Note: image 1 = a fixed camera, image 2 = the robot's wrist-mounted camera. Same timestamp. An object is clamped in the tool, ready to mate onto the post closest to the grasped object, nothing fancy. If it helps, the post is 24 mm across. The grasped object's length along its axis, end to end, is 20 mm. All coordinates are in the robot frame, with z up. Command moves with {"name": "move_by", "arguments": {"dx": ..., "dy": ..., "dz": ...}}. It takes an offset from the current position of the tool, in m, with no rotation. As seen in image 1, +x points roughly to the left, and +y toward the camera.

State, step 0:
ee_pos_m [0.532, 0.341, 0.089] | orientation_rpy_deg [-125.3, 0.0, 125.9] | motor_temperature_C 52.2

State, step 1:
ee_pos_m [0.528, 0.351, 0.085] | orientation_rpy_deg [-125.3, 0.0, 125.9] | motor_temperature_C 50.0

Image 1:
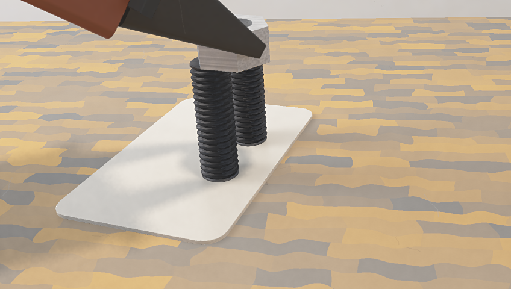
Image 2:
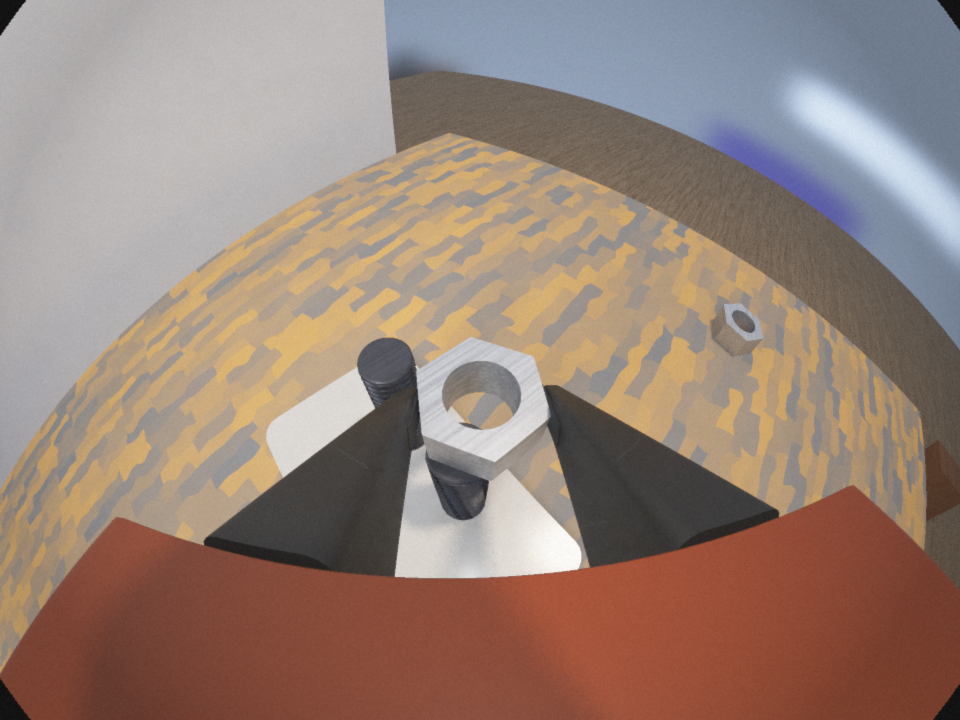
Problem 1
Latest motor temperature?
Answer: 50.0 C
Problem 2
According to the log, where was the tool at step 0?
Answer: [0.532, 0.341, 0.089]
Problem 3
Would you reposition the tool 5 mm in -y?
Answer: {"name": "move_by", "arguments": {"dx": 0.000, "dy": -0.005, "dz": 0.000}}
